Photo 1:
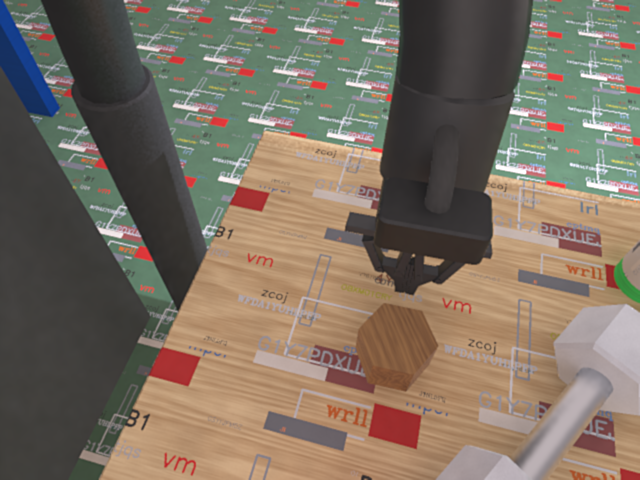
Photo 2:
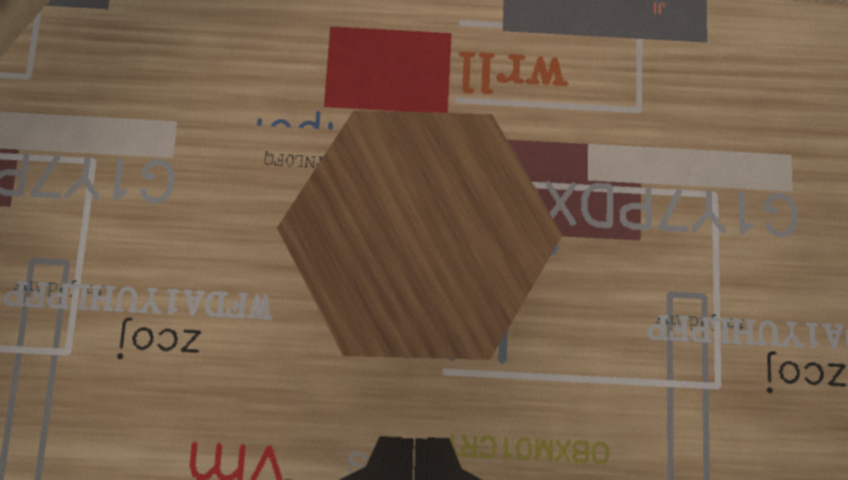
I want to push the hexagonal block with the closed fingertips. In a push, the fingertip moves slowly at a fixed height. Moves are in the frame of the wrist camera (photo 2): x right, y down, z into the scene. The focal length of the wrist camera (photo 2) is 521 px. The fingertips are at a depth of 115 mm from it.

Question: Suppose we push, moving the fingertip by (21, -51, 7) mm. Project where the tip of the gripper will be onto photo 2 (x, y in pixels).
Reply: (506, 230)

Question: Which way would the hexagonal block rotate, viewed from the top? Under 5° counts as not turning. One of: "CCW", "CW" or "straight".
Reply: CCW

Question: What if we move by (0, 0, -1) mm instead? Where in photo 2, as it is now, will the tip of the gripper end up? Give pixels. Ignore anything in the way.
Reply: (413, 464)

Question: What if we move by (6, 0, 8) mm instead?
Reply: (439, 447)
